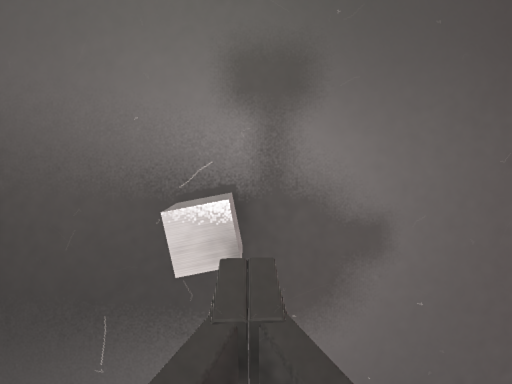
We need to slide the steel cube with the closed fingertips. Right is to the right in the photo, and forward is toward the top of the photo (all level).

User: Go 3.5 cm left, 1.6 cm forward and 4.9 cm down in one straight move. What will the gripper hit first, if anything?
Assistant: The steel cube
